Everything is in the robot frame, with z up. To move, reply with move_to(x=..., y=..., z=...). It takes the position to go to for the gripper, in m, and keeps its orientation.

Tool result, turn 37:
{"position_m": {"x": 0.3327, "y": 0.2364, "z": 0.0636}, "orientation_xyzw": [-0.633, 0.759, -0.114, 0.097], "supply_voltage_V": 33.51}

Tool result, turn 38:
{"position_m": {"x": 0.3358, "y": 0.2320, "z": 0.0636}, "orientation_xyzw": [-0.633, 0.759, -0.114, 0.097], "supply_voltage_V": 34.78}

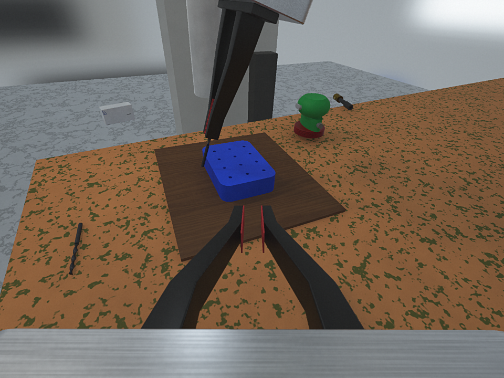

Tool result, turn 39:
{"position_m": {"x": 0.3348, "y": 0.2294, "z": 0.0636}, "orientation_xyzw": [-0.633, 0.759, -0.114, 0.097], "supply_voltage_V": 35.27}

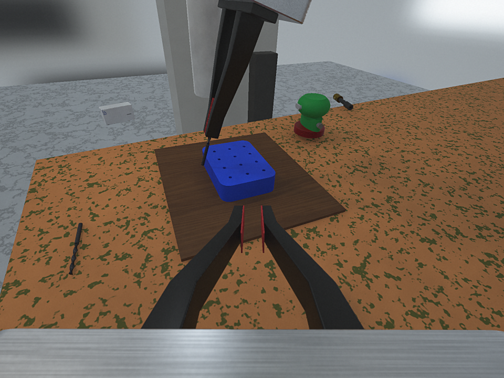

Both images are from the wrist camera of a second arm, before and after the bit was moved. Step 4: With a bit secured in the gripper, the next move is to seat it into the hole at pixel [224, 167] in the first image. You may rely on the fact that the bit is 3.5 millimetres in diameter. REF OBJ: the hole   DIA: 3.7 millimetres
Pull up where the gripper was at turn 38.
{"x": 0.3358, "y": 0.2320, "z": 0.0636}
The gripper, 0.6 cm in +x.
move_to(x=0.3408, y=0.2294, z=0.0636)
